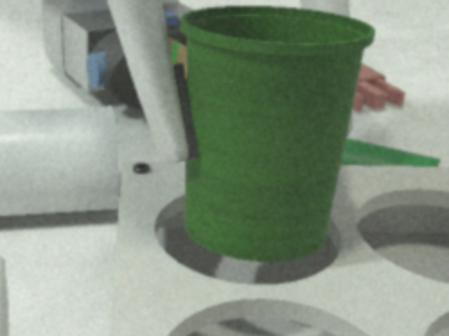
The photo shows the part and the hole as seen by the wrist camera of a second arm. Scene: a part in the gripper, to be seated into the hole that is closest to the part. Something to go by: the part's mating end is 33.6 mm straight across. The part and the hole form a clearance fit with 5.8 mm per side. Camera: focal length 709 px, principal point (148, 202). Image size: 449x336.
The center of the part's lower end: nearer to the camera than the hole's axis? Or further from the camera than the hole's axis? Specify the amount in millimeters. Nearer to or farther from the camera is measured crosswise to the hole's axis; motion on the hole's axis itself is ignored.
2.5 mm nearer
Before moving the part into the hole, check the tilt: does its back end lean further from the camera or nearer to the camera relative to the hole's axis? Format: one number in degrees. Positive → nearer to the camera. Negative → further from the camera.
-4
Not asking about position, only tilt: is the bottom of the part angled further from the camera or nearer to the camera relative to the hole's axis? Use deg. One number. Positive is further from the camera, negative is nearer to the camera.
-4
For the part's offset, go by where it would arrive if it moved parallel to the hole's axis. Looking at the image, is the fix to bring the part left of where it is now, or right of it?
The fix is to bring it left.
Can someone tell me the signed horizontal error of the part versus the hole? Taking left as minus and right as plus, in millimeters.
+1.7 mm
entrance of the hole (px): (246, 229)
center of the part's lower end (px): (254, 226)
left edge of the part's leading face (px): (184, 219)
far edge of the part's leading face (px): (257, 198)
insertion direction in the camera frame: [-0.02, 0.87, 0.50]
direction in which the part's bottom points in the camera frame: [-0.03, 0.90, 0.43]
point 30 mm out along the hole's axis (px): (258, 115)
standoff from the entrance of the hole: 2.6 mm
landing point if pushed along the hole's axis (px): (253, 236)
